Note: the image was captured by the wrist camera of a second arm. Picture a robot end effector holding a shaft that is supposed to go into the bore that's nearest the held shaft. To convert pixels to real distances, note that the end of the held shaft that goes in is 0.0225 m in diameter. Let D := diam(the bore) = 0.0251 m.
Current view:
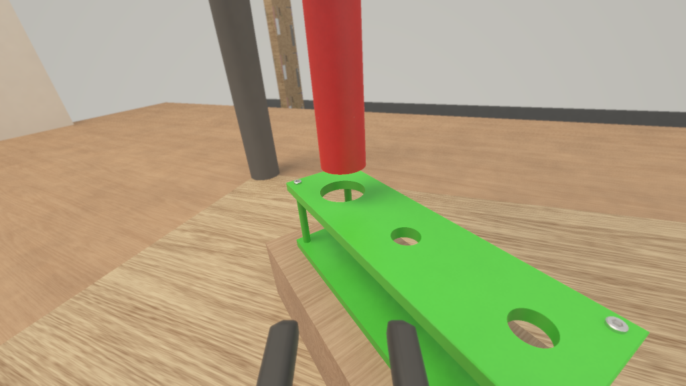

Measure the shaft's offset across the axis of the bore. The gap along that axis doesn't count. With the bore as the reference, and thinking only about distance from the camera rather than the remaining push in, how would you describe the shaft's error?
Closer to the camera than the target

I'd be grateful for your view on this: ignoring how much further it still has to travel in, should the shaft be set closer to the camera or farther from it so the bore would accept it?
farther

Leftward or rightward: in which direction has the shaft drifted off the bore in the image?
Rightward
